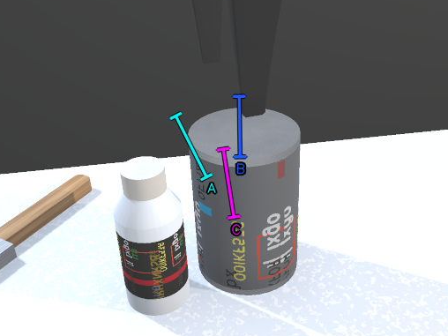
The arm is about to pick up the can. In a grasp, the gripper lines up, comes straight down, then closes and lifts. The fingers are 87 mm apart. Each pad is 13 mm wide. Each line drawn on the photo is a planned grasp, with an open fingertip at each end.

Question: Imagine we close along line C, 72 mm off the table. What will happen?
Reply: It's held firmly, and lifts cleanly.
